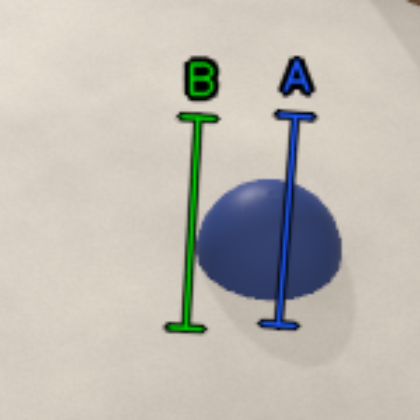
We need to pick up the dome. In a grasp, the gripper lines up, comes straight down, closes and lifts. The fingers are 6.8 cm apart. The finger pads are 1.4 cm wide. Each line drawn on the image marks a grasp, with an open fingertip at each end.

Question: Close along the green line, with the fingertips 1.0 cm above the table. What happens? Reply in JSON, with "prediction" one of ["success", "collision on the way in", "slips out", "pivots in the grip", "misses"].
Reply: {"prediction": "slips out"}
